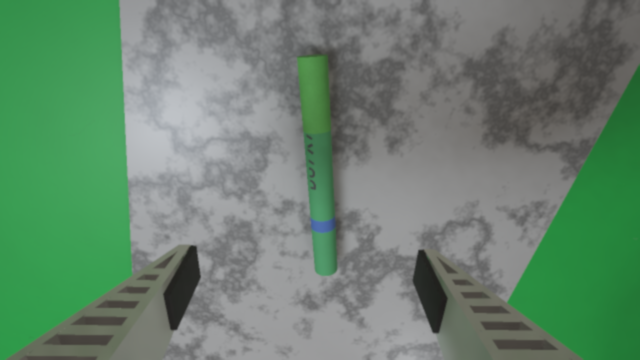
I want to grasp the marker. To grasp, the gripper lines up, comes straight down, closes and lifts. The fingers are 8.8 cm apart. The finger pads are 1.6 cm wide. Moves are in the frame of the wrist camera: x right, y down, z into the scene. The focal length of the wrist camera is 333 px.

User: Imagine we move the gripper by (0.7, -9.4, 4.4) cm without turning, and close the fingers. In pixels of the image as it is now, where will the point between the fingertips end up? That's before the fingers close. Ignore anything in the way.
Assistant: (324, 69)

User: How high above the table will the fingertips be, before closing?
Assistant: 0.6 cm

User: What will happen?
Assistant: It's held firmly, and lifts cleanly.
